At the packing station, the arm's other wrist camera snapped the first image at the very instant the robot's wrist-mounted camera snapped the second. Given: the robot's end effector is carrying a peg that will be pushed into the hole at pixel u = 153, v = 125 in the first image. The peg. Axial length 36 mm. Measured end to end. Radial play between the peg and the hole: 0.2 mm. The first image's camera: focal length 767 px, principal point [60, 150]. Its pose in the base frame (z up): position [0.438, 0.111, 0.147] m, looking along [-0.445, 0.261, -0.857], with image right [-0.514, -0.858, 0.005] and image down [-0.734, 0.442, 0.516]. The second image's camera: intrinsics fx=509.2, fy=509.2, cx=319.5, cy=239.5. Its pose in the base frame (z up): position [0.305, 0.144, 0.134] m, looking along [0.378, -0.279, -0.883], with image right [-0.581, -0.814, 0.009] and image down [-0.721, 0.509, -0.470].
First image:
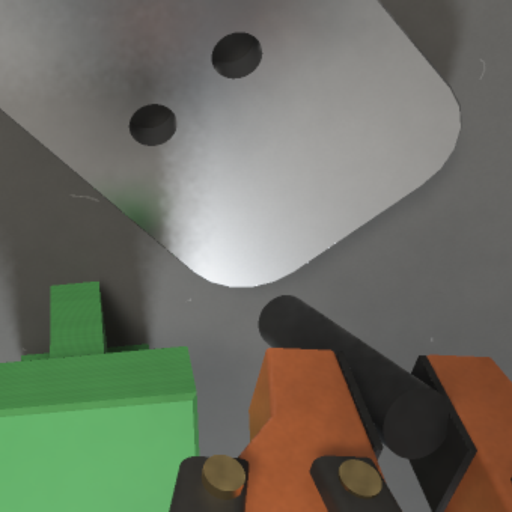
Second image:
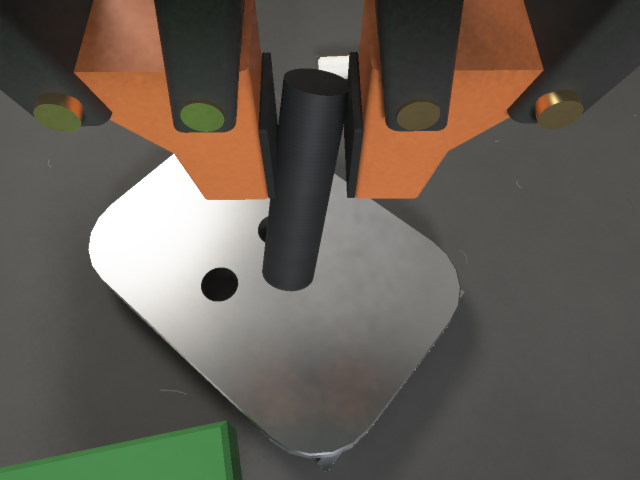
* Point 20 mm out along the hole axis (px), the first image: [165, 179]
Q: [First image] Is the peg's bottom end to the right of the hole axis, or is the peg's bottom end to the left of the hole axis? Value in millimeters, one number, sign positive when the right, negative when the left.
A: +13
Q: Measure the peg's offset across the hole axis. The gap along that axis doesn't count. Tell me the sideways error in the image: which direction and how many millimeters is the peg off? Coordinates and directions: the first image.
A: Right, 13 mm
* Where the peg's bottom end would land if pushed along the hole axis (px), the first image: [237, 190]
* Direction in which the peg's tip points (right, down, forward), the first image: [-0.18, -0.14, 0.97]
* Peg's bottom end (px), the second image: [288, 272]
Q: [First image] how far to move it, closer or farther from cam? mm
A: closer, 22 mm
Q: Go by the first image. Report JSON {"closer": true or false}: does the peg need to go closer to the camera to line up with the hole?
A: {"closer": true}
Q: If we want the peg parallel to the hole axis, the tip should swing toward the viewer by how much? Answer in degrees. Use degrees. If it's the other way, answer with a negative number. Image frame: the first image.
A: +19
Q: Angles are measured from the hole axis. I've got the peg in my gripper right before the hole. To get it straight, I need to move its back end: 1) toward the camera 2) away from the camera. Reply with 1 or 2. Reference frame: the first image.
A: 2
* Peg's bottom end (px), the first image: [284, 321]
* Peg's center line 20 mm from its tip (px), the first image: [347, 370]
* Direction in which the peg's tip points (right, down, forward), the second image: [-0.15, 0.78, 0.61]
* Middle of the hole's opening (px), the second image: [219, 284]
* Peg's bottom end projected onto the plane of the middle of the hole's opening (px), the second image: [295, 338]
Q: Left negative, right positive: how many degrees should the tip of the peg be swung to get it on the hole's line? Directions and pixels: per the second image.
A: 15°
